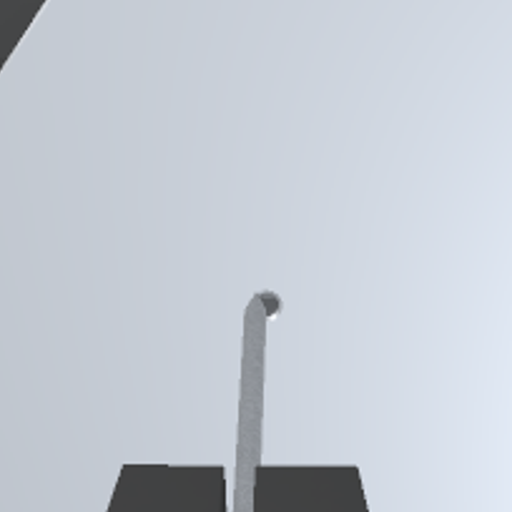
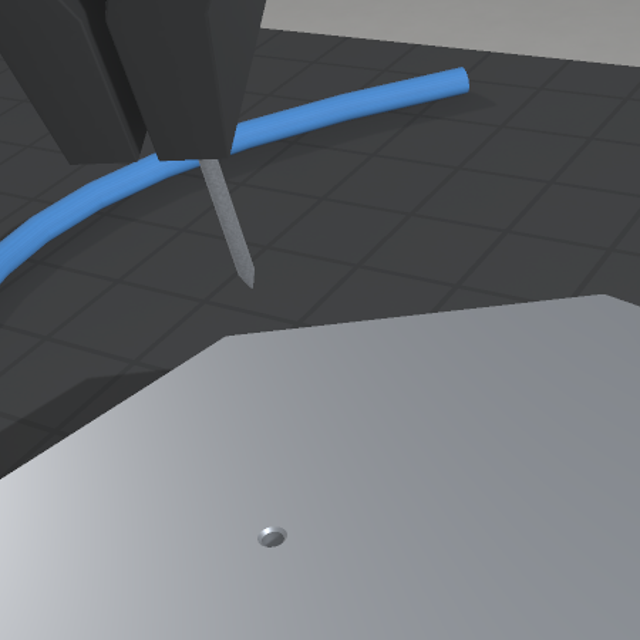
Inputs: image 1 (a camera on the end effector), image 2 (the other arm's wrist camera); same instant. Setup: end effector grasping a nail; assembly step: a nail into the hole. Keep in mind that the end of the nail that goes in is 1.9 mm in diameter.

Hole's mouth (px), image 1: [265, 305]
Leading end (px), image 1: [256, 293]
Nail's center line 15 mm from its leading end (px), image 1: [251, 403]
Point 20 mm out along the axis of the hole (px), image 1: [260, 368]
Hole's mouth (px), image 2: [272, 536]
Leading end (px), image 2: [251, 287]
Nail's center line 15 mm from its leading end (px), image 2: [220, 196]
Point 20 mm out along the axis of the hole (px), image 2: [245, 402]
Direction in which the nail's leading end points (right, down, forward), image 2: [0.17, 0.62, 0.76]
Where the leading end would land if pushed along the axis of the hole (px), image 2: [288, 481]
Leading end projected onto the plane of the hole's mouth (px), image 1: [264, 216]

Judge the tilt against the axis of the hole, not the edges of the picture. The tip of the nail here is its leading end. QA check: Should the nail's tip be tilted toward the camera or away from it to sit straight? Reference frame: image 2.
The tip should be tilted 17° toward the camera.

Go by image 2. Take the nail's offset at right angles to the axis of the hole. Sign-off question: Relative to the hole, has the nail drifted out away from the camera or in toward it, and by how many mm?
Out away from the camera, 9.5 mm

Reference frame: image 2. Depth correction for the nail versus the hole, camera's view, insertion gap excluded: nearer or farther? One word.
nearer

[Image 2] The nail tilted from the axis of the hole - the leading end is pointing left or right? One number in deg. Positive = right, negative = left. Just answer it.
6

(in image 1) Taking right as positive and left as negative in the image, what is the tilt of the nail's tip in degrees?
-2°
